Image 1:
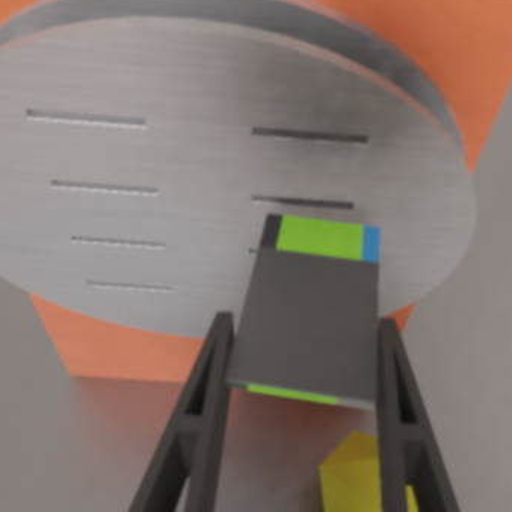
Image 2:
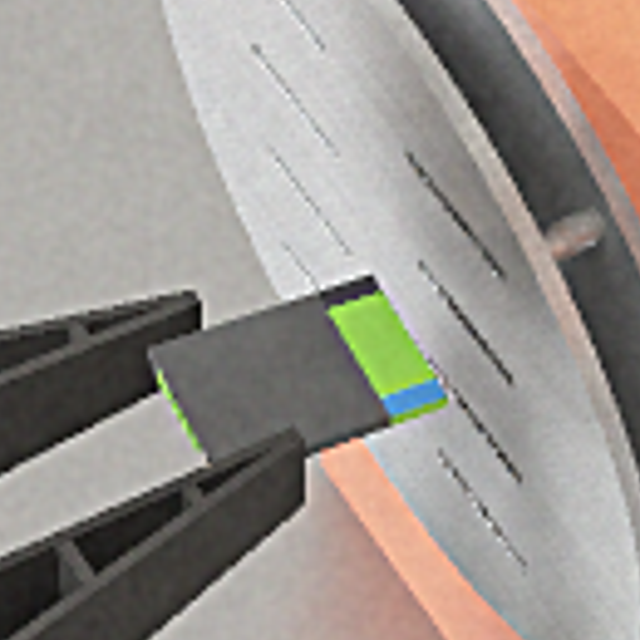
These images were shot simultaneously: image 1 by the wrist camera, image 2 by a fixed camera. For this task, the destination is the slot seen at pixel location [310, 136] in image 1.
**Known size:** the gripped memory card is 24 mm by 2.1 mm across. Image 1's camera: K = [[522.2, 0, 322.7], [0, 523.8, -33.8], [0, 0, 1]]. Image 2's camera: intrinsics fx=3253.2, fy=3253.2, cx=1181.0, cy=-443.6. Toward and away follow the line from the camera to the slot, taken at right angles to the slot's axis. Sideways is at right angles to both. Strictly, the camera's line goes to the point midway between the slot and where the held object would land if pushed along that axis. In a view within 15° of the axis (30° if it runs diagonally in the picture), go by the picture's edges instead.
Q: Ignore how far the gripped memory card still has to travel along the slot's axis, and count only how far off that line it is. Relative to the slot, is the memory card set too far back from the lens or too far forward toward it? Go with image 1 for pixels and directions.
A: Too far back from the lens, 15 mm.
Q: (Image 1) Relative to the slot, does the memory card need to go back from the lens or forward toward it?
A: Forward toward the lens, 15 mm.
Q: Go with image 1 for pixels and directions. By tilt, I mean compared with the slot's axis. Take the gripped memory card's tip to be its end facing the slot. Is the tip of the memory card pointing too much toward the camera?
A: No
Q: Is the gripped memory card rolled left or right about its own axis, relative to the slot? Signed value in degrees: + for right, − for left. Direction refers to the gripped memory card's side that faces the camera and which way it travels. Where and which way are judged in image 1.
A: -3.7
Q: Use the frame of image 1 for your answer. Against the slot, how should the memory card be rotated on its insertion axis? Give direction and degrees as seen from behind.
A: Clockwise 3.7°
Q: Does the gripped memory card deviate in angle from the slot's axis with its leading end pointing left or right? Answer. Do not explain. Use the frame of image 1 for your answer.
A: right
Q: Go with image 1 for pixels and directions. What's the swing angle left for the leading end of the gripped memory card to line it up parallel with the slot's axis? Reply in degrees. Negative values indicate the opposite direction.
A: 5.5
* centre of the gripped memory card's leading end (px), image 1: (322, 223)
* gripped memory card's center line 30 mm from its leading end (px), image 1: (301, 381)
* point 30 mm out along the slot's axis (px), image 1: (302, 288)
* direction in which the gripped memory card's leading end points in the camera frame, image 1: [0.11, -0.40, 0.91]
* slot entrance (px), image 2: (455, 216)
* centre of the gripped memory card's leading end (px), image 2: (409, 338)
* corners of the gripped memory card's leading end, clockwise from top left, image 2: (372, 273), (448, 395), (447, 406), (371, 283)
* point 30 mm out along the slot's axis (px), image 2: (254, 330)
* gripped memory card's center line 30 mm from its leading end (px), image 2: (196, 412)
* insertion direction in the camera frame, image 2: [0.76, -0.39, 0.52]
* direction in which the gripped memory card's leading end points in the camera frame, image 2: [0.79, -0.18, 0.58]
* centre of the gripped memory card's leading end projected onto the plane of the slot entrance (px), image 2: (477, 298)
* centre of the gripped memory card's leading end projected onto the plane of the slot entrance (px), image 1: (323, 177)
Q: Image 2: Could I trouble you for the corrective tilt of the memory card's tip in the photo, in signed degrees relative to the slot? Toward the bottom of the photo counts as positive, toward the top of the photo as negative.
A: -11.0°
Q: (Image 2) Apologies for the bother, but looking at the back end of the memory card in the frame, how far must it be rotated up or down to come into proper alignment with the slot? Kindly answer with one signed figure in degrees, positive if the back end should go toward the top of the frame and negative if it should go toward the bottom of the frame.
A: -11.0°
